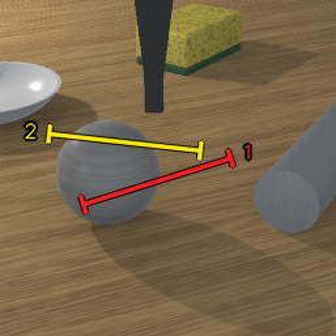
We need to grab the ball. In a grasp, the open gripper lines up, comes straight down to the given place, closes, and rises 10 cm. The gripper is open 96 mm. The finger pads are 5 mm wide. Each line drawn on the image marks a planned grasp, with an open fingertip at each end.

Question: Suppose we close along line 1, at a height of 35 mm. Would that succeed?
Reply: No
